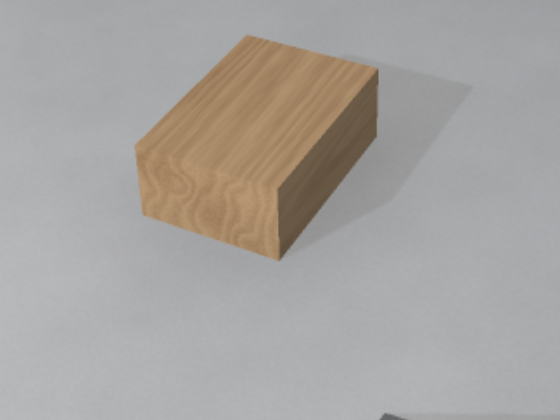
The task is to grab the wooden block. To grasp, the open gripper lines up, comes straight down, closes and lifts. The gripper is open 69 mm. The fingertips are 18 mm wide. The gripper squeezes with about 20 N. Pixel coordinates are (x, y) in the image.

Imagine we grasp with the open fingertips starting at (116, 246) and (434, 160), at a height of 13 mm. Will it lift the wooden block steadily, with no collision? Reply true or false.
false
